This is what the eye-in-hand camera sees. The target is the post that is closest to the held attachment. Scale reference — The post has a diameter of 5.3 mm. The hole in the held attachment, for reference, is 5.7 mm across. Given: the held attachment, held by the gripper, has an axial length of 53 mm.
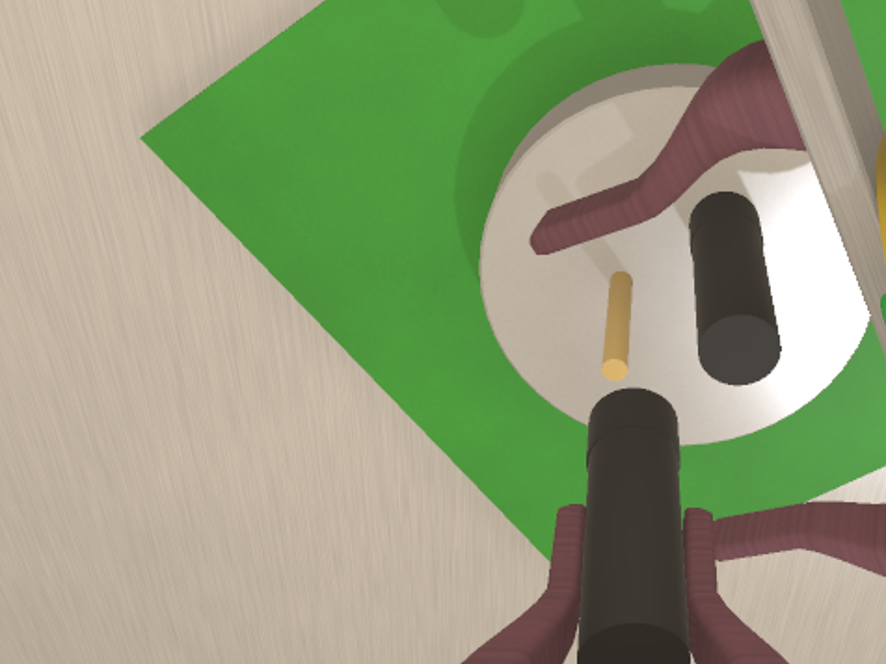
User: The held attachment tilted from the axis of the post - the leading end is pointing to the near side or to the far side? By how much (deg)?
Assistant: 1° to the far side
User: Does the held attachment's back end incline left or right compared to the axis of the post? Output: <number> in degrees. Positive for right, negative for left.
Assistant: 1
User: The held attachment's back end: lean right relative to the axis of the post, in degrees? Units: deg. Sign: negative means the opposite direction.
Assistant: 1
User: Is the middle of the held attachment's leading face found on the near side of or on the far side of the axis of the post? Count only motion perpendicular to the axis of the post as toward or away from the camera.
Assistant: near side
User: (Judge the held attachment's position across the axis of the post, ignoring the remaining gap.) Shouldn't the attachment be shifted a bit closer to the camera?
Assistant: No
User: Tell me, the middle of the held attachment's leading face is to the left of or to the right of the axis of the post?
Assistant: right
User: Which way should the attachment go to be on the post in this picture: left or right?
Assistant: left
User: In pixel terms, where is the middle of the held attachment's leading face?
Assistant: (633,423)
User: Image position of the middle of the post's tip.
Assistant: (614,370)
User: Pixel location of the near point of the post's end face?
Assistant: (615,359)
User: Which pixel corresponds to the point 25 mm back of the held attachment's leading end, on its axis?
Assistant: (633,518)
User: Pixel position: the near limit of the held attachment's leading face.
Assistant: (635,386)
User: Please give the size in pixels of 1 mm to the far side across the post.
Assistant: 4.2
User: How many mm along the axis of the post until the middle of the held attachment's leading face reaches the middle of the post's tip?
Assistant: 24 mm
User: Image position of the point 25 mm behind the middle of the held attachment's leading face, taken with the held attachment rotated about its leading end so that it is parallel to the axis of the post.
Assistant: (629,519)
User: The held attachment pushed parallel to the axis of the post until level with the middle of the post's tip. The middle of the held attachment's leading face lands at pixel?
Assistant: (636,350)
